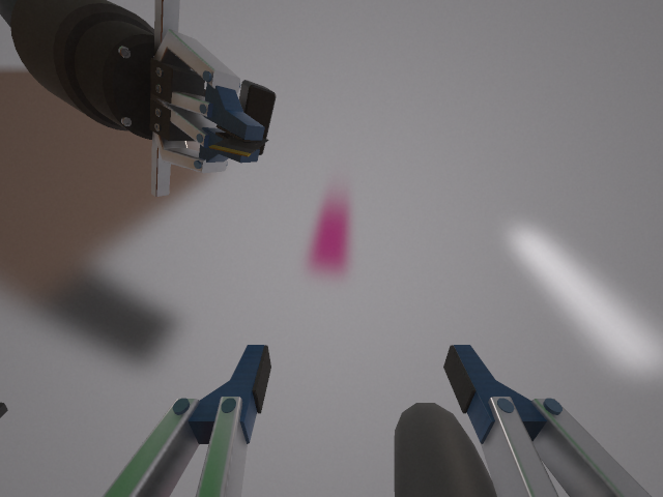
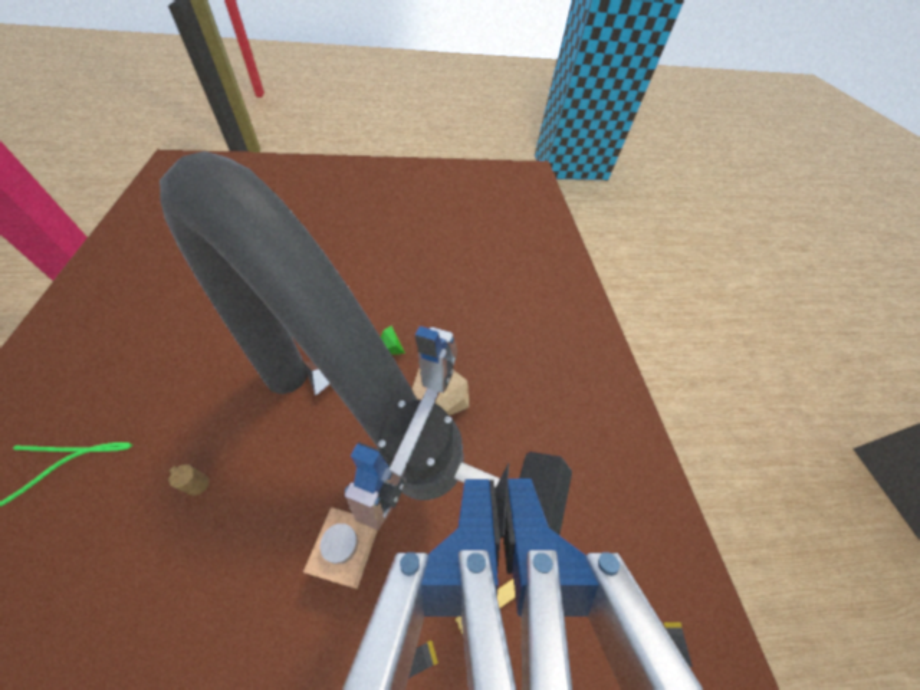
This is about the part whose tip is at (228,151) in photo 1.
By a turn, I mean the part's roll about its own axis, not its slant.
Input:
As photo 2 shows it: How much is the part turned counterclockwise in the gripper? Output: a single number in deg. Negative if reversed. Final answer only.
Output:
-9
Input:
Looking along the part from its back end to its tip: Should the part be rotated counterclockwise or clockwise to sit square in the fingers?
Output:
Counterclockwise
